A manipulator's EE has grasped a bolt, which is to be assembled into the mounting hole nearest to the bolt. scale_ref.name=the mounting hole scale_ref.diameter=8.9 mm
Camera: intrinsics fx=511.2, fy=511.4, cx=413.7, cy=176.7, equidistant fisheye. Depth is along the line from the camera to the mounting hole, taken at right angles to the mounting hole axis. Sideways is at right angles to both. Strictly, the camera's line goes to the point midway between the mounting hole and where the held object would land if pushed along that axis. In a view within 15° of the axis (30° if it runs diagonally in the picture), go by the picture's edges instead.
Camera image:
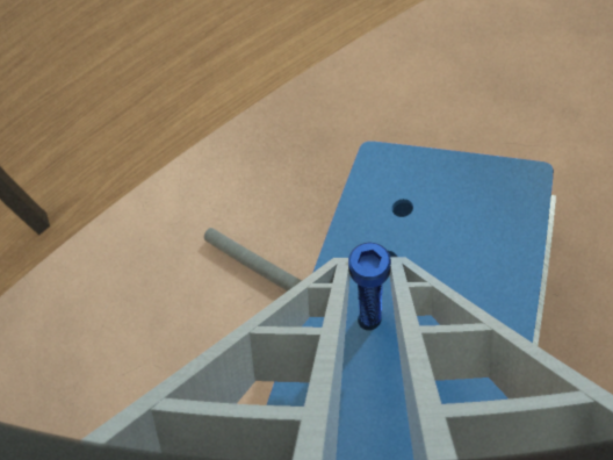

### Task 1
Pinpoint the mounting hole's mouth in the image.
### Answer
(369, 319)
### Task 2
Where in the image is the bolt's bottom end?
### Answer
(370, 316)
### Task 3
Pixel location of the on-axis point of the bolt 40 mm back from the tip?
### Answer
(369, 267)
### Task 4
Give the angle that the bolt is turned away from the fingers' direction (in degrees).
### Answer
44°
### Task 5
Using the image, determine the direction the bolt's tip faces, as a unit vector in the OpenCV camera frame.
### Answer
[-0.07, 0.60, 0.80]
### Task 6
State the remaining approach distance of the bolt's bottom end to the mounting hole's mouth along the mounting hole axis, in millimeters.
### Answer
1 mm
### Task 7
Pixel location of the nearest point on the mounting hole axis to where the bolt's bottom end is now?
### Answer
(369, 318)
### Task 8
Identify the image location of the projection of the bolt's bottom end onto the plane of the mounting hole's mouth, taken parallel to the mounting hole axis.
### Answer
(370, 317)
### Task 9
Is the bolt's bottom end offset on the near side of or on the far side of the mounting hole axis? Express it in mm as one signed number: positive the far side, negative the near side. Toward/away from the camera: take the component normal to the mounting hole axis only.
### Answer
0
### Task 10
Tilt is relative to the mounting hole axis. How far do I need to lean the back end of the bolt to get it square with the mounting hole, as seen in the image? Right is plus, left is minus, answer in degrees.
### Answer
-9°
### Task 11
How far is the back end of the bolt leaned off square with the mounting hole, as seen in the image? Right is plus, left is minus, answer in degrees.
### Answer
9°
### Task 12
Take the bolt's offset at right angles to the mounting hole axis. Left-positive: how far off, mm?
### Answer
-1 mm
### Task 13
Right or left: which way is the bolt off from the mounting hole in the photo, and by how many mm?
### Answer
Right, 1 mm
